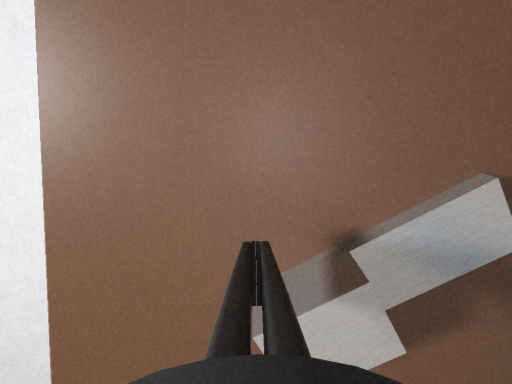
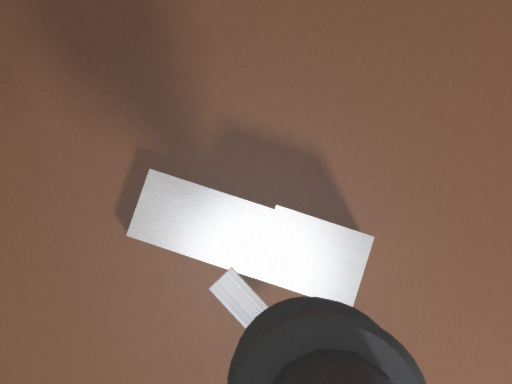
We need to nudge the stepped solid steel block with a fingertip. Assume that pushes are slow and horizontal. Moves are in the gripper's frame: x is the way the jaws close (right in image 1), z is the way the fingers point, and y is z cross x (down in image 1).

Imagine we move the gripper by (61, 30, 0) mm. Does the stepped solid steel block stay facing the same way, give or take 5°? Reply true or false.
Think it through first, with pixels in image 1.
The push goes from (255, 254) to (381, 306).
In image 1, it goes mostly right.
The center of mass is at (352, 295). Projected to the push's height, it's at (364, 318).
The push's line passes above the center of mass.
Pushing right, above the center of mass, turns it clockwise.
Answer: false
